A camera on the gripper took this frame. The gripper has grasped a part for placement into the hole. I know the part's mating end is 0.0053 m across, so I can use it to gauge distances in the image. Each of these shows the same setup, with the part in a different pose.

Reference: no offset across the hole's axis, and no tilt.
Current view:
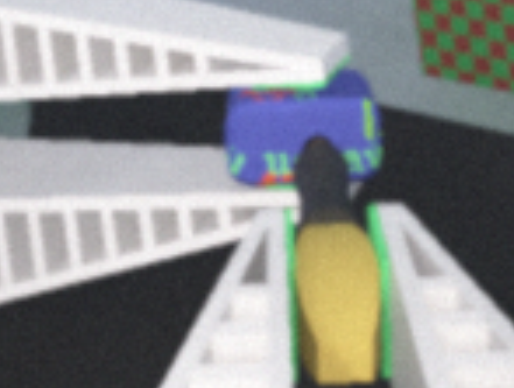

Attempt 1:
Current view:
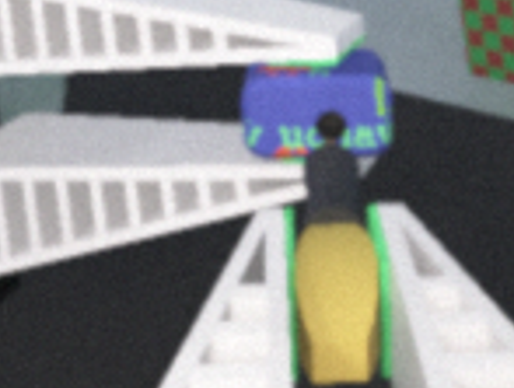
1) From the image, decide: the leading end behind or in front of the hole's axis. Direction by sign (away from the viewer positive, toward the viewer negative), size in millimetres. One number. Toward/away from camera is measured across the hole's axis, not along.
+2.4

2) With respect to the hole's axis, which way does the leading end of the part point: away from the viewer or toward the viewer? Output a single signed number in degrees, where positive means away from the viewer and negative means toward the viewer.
+0.1

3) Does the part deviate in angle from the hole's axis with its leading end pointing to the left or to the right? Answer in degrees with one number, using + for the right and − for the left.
-0.1

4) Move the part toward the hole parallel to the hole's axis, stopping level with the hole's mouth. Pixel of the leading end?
(329, 139)

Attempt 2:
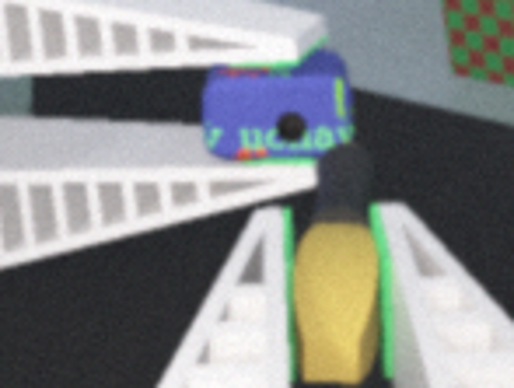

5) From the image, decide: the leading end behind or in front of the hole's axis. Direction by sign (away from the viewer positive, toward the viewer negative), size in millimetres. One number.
+2.4

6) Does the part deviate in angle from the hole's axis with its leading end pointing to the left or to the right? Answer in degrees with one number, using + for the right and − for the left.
+5.0

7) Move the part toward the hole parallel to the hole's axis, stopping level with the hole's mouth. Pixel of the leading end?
(345, 137)

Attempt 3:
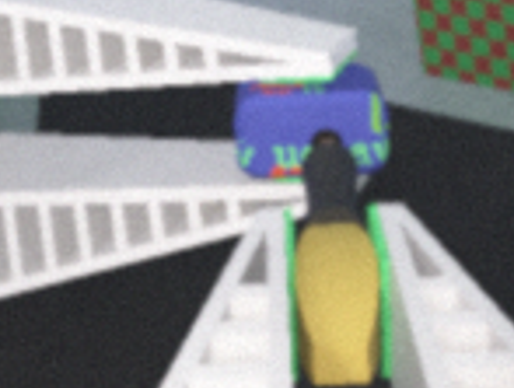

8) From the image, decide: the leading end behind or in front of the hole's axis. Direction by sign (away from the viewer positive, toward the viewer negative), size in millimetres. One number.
+0.1

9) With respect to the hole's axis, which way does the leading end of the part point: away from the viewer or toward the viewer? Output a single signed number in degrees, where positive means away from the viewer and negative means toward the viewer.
-0.1

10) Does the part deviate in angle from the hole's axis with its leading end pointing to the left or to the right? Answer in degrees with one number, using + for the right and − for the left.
+2.5

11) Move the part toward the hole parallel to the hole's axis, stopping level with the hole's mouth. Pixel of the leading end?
(327, 145)

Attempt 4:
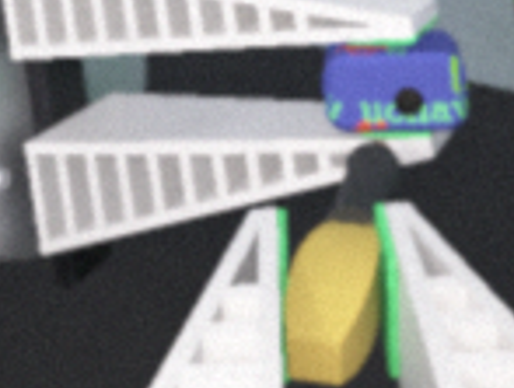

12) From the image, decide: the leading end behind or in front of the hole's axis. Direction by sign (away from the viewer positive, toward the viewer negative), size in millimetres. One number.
+1.9

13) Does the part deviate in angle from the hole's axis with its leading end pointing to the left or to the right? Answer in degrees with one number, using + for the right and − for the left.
+9.4

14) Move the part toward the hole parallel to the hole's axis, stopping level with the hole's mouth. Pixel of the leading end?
(377, 113)

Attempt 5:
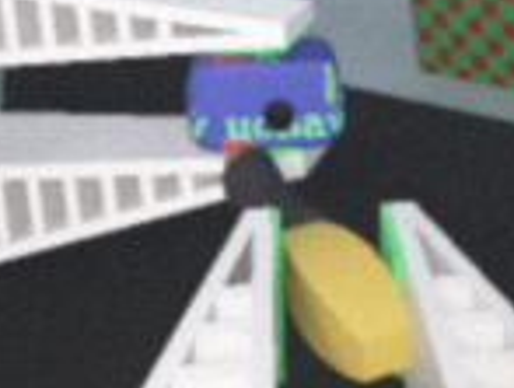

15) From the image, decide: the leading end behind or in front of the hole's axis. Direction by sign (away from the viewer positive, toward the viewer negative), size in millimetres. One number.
+6.9

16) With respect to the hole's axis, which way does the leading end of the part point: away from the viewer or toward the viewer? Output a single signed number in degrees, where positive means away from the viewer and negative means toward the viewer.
-0.2

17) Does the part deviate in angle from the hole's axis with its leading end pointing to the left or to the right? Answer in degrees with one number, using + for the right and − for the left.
-20.9

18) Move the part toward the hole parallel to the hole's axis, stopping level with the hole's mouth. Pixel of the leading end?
(237, 154)

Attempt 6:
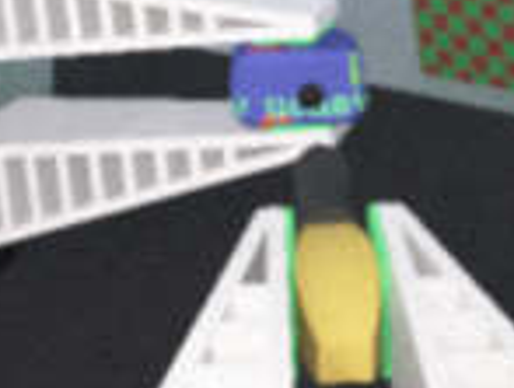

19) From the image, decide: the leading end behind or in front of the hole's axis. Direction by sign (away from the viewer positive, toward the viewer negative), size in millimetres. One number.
-0.1

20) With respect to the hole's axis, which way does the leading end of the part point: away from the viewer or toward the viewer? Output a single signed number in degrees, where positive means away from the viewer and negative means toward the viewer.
0.0

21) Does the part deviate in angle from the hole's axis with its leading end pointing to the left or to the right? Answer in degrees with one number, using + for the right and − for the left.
0.0

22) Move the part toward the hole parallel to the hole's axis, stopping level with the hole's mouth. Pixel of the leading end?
(311, 96)

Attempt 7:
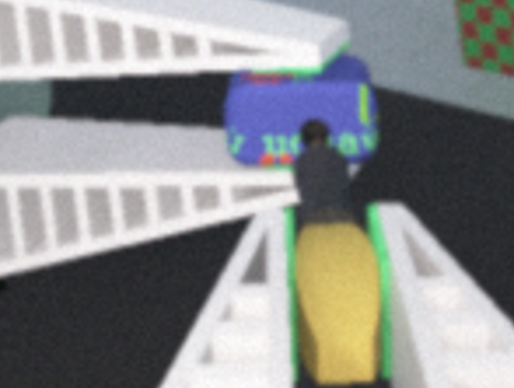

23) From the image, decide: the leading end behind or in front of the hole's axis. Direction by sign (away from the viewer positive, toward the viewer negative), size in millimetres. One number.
+1.1

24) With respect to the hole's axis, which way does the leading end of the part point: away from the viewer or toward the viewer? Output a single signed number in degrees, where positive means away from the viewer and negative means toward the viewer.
+0.5

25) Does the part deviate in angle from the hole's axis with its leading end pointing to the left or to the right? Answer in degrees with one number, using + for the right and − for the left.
-2.8

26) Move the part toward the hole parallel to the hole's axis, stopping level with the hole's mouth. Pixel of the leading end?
(318, 140)
